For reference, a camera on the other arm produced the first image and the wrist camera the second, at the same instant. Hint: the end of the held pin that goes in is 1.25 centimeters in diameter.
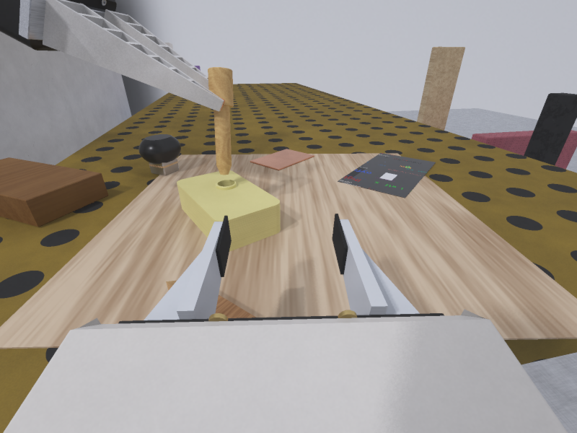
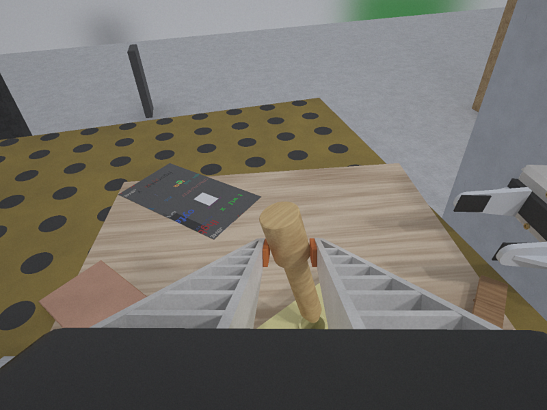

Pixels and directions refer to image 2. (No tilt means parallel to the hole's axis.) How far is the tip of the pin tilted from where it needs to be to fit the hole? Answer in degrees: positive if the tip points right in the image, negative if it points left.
+13°
